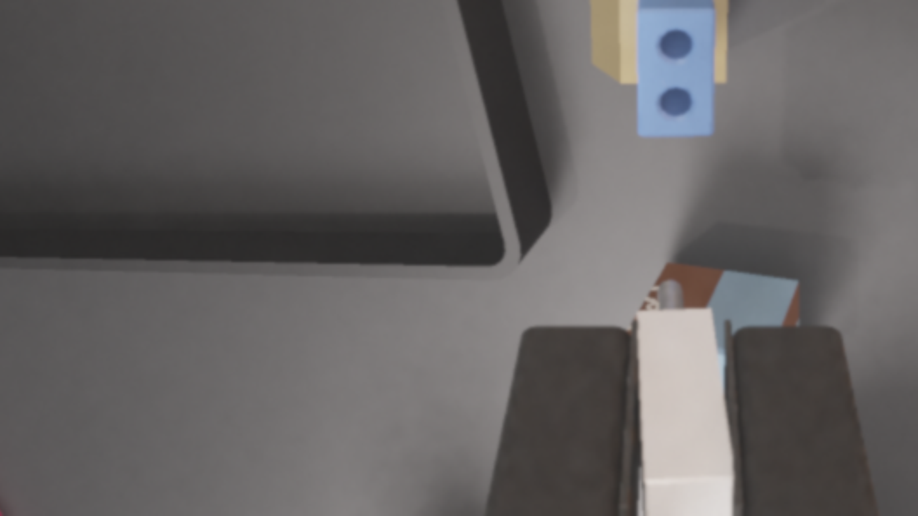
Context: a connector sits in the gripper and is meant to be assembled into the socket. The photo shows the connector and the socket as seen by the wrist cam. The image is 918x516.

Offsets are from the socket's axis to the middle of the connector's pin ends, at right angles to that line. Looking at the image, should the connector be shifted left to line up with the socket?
No

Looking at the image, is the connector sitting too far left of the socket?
Yes

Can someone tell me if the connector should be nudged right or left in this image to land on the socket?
It should be nudged right.

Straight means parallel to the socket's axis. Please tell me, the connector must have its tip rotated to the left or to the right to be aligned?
To the right.

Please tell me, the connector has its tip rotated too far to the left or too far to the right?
Too far to the left.

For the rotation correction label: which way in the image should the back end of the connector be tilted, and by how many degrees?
Left, 2°

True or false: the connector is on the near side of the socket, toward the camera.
False

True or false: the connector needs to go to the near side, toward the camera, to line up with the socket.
True
